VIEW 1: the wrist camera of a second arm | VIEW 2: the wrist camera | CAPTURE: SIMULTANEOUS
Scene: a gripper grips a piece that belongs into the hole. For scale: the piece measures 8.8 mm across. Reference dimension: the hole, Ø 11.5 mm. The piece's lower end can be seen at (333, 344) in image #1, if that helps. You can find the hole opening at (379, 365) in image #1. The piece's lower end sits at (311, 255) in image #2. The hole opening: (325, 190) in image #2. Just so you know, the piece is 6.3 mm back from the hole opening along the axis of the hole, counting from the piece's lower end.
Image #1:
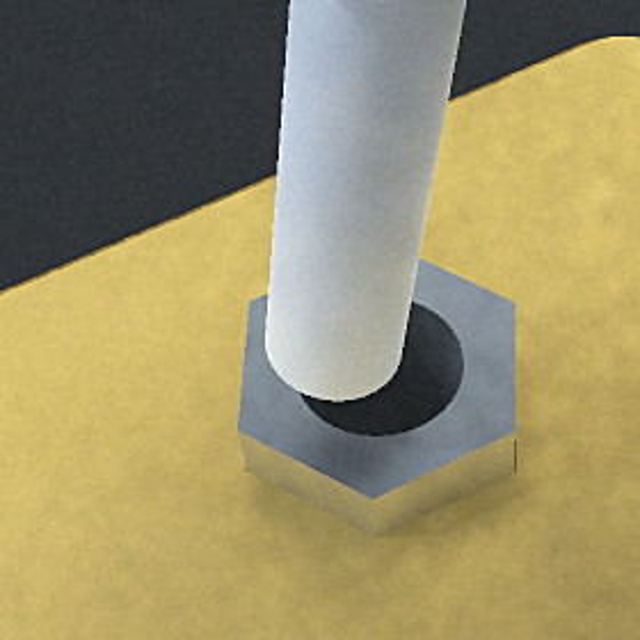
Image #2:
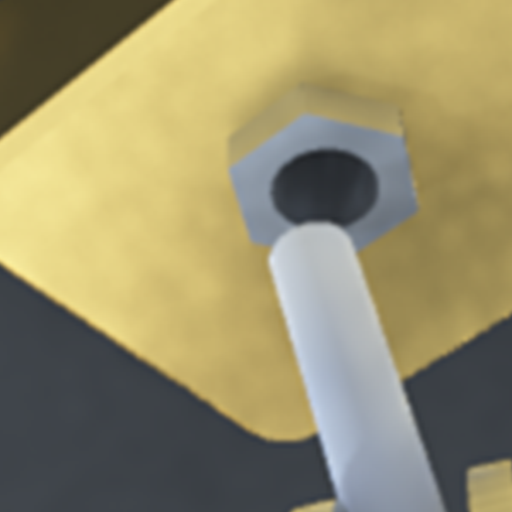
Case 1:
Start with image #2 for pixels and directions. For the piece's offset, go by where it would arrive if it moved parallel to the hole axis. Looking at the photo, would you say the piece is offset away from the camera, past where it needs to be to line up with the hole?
Yes
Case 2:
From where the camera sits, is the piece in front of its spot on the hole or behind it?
behind
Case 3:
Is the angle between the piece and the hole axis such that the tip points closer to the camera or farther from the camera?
Farther
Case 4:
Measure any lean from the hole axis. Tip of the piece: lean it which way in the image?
Right
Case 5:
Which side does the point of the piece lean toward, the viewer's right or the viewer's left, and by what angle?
The viewer's left, 9°
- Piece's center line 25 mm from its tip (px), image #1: (370, 59)
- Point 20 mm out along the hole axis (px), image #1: (359, 164)
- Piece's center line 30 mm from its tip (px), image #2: (379, 467)
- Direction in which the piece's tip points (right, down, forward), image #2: [-0.24, -0.69, 0.68]
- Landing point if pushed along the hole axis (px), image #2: (307, 214)
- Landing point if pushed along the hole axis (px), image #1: (341, 400)
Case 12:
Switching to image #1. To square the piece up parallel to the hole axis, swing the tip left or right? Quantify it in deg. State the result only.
Right, 9°
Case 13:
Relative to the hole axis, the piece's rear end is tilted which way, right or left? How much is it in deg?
Right, 9°
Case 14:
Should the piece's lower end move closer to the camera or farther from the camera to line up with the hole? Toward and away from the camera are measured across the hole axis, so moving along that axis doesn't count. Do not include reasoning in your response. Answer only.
Farther
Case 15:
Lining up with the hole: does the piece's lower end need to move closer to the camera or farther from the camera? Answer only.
Farther
